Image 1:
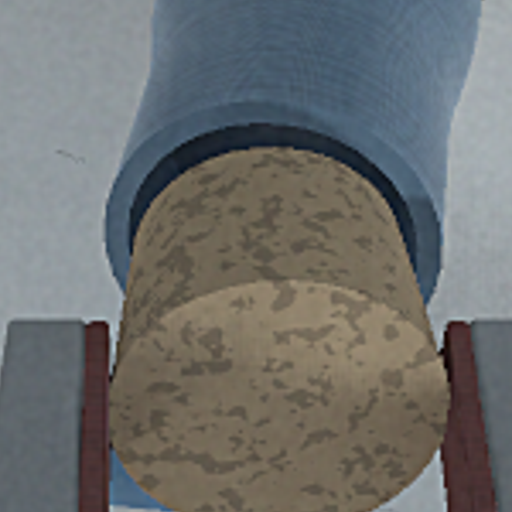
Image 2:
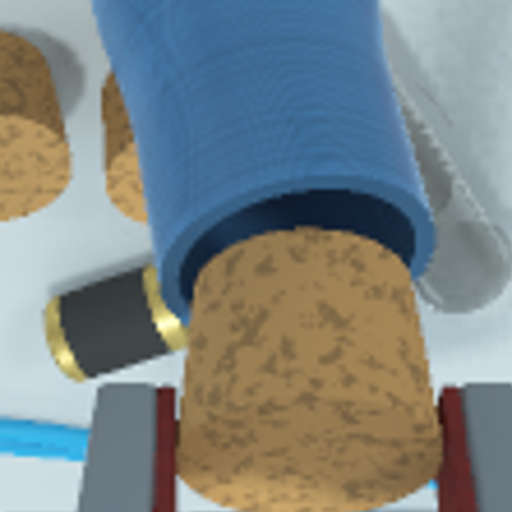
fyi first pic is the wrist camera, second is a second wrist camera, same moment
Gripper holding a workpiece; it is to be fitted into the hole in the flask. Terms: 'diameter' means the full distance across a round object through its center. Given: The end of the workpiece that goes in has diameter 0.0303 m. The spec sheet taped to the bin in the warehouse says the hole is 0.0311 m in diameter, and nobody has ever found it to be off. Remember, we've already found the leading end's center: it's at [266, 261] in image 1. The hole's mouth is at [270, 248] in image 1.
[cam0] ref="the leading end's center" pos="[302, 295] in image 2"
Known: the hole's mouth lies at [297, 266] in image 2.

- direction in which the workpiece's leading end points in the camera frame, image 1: [0.00, -0.66, 0.75]
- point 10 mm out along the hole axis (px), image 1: [259, 305]
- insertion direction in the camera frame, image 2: [-0.16, -0.87, 0.47]
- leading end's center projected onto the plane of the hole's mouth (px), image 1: [270, 239]
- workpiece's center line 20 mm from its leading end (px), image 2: [307, 433]
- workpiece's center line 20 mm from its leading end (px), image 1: [276, 387]
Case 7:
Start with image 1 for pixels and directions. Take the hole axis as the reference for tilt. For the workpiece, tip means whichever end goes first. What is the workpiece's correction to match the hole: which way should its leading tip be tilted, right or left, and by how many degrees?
Right, 9 degrees
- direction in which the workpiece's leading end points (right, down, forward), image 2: [0.00, -0.88, 0.48]
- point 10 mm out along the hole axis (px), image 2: [312, 331]
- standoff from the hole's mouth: 3.8 mm
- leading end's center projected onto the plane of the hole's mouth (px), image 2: [297, 271]
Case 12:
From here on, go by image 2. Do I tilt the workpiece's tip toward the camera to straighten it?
Yes.
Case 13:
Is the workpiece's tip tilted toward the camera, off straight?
No.
